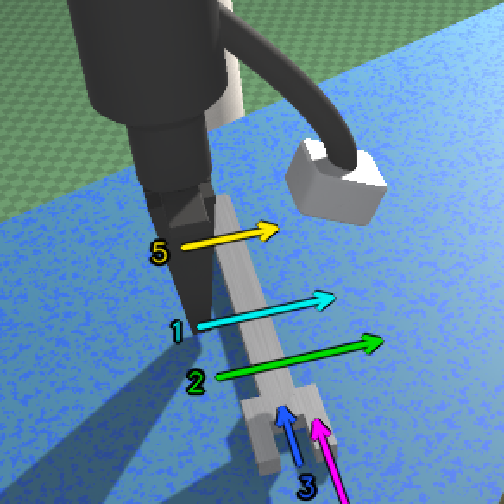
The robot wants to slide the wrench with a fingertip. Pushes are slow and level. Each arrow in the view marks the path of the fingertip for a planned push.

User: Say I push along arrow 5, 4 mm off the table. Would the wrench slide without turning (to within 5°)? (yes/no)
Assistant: no
